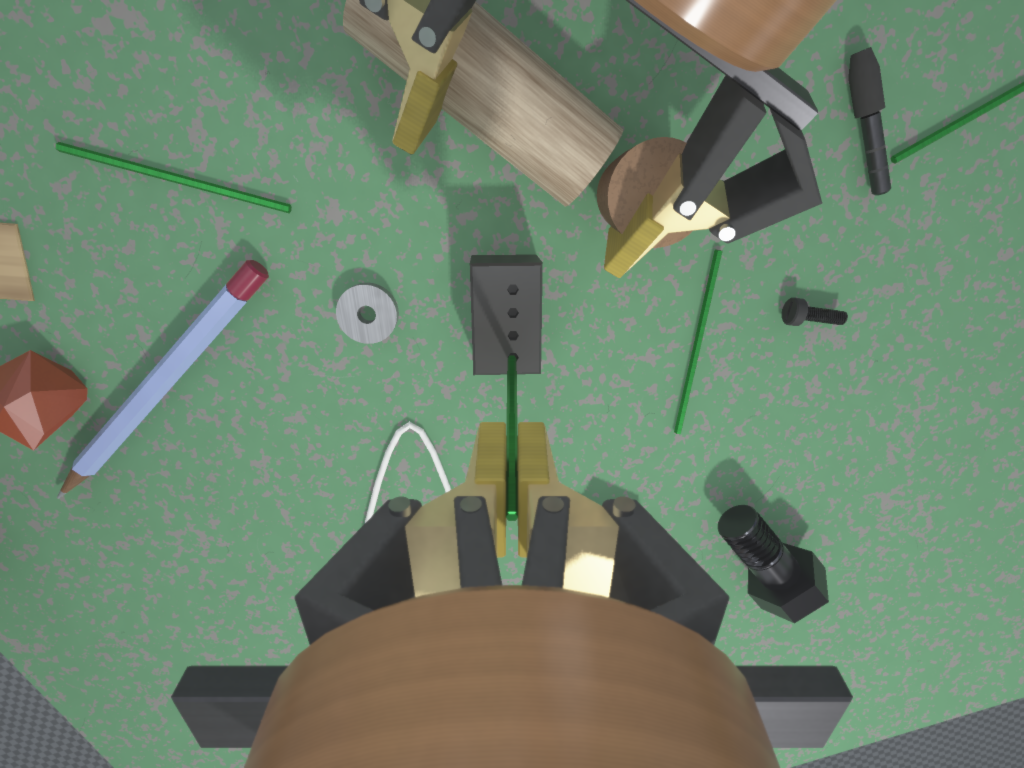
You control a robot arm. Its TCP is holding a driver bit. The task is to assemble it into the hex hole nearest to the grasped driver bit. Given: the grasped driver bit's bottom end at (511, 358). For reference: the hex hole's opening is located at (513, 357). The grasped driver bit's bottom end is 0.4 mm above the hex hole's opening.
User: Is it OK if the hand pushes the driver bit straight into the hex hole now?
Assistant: Not yet. Tilt the driver bit's back end 4° right and 10° closer to the camera, pivoting on its tip. Shift the driver bit 0.5 mm right. Then guide it straight in.
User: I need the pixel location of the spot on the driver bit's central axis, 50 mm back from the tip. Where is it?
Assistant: (511, 439)
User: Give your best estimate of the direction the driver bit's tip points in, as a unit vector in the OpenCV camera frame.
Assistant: [0.00, -0.52, 0.86]
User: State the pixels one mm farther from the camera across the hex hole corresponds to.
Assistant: 2.6
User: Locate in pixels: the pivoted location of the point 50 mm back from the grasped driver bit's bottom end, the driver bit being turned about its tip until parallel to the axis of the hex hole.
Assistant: (520, 411)
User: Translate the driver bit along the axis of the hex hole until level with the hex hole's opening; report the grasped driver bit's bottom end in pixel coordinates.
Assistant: (511, 358)
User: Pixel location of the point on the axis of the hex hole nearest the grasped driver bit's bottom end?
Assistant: (513, 358)
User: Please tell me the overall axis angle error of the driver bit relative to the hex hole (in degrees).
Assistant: 11°
